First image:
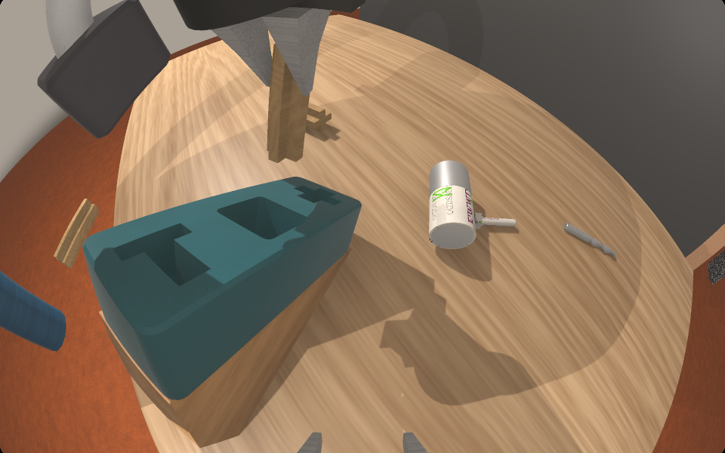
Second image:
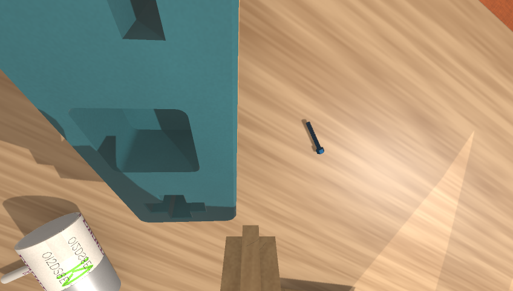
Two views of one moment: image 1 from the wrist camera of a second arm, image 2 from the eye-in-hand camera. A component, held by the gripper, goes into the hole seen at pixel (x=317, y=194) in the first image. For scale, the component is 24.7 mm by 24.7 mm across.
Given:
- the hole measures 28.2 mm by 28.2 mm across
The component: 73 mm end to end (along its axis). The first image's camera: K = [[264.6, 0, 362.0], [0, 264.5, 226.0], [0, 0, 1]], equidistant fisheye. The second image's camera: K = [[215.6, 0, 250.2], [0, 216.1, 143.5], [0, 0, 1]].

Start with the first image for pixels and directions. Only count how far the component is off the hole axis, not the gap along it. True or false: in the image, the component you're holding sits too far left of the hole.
True

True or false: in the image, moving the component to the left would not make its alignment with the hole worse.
False

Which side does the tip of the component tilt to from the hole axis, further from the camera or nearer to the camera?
further

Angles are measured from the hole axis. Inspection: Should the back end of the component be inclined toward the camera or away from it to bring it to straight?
The back end should be inclined 18.8° away from the camera.

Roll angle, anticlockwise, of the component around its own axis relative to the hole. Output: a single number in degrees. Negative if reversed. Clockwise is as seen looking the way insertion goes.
2.8

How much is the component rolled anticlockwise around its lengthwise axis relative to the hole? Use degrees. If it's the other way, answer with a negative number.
2.8

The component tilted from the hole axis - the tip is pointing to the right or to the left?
right

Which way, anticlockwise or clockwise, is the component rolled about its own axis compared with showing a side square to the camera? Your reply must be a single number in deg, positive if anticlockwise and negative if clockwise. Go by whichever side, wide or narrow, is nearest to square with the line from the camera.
-35.7

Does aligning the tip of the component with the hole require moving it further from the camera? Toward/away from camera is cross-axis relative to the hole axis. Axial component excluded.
no
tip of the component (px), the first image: (284, 154)
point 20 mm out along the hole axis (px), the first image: (326, 163)
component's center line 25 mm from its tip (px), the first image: (286, 120)
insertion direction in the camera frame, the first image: [-0.29, 0.88, 0.38]
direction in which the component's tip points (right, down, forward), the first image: [-0.21, 0.71, 0.67]
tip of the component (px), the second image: (250, 241)
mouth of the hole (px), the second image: (176, 208)
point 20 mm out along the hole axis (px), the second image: (168, 251)
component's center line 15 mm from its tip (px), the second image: (250, 271)
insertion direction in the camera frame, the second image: [-0.04, -0.77, 0.63]
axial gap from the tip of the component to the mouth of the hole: 14 mm
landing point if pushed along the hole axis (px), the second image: (249, 214)
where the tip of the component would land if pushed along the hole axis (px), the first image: (280, 173)

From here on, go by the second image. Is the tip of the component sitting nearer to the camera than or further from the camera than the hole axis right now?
further

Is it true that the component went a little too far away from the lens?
Yes
